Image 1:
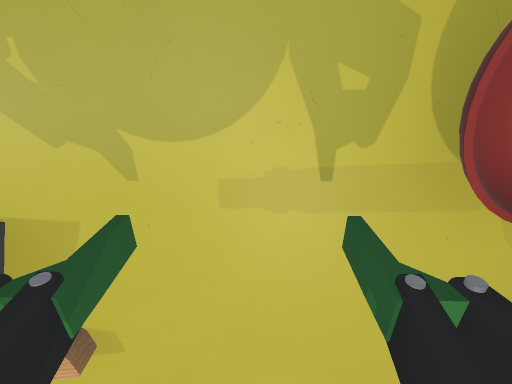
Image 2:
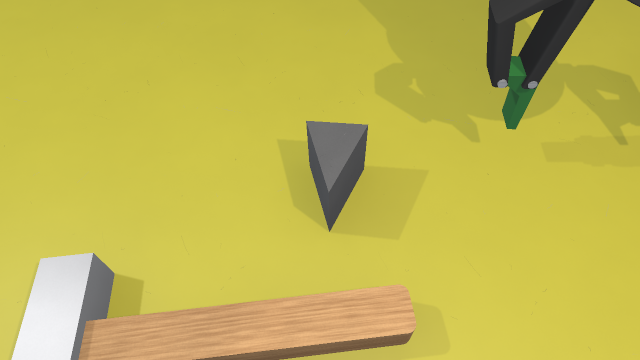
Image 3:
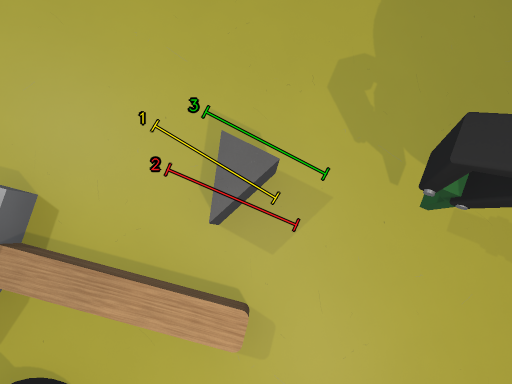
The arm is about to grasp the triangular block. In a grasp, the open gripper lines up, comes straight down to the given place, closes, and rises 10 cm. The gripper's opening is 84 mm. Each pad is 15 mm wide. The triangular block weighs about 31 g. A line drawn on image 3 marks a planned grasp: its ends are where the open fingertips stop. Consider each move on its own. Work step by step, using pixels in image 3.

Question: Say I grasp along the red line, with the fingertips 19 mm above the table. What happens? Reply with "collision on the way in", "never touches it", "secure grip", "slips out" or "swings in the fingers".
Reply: Open fingertips: [167, 169] and [296, 225]
Way in: clear.
The fingers overlap it by 23 mm from their tips.
Width at the pads: 18 mm
Once gripped, the pads press on it about 20° from head-on.
Weight: about 31 g
Center of mass: [239, 176], 13 mm horizontally from the middle of where it's gripped
The pads can hold that.
Answer: secure grip

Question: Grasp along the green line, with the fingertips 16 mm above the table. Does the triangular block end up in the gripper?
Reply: Open fingertips: [205, 111] and [325, 174]
Way in: clear.
Between the pads: nothing. They close 3 mm to the side of it.
Answer: No.
